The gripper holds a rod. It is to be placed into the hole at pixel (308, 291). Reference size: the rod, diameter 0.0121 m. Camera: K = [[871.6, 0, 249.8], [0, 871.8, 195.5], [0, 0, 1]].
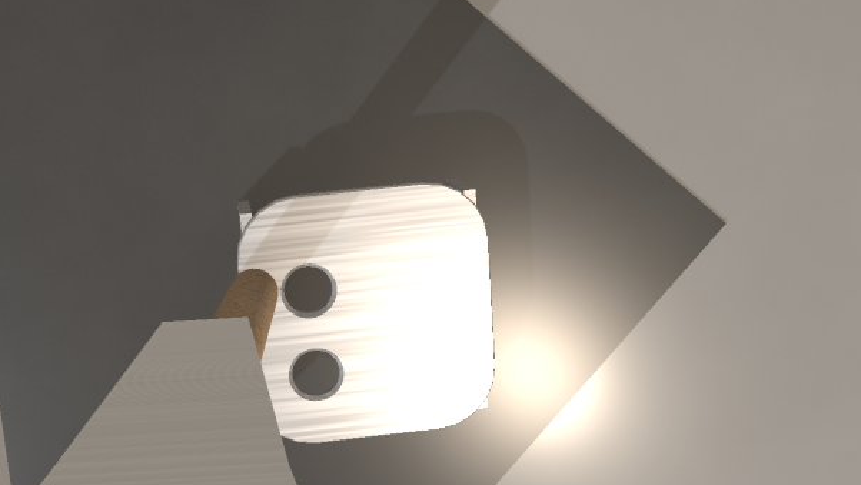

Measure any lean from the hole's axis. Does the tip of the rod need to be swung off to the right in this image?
No.

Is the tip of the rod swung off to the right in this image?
Yes.

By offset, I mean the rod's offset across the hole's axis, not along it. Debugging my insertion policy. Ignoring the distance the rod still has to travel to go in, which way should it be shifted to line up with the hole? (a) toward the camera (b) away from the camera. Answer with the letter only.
b

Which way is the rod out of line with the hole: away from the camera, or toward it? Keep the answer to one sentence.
It is out of line toward the camera.

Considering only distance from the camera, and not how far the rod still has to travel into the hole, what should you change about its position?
Move it farther from the camera

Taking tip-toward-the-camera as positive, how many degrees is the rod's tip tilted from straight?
-5.5 degrees

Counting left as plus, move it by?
-13.1 mm

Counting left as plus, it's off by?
13.1 mm

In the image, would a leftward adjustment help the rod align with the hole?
No
